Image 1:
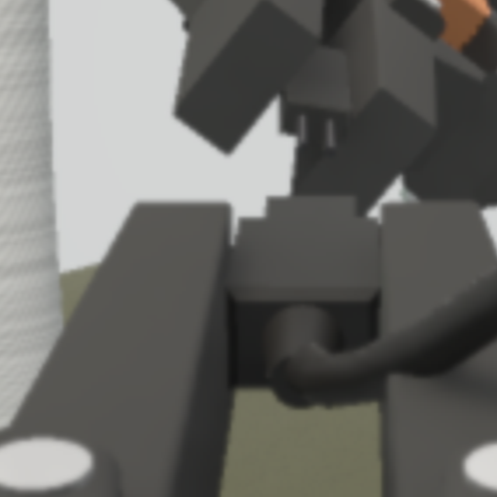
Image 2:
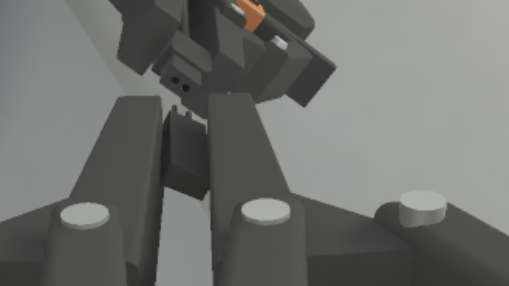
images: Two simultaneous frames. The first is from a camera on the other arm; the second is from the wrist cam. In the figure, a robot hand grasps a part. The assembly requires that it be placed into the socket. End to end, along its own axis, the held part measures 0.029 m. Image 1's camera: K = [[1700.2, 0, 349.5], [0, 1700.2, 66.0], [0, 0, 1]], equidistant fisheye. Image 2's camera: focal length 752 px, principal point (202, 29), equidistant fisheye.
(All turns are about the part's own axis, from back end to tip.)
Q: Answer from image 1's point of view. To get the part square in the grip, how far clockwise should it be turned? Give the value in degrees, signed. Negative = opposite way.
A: +27
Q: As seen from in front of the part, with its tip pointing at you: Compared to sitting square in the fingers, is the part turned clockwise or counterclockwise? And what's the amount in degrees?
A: counterclockwise, 27 deg
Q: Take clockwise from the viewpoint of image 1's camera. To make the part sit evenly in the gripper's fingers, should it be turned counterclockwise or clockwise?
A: clockwise
